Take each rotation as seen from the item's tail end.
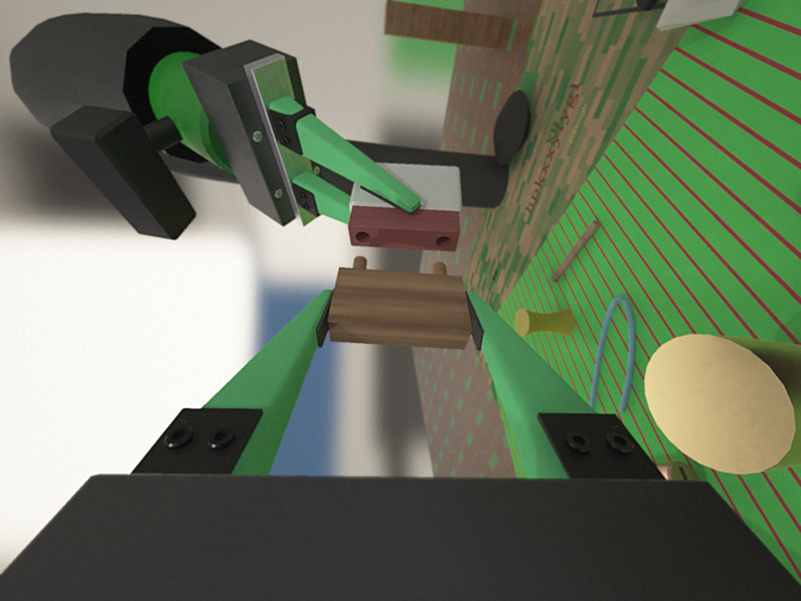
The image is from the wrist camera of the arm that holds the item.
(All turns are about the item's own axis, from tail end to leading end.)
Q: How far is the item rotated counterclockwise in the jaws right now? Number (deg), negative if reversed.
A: -4

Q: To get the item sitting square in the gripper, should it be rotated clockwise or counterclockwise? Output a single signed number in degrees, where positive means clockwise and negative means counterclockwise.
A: -4
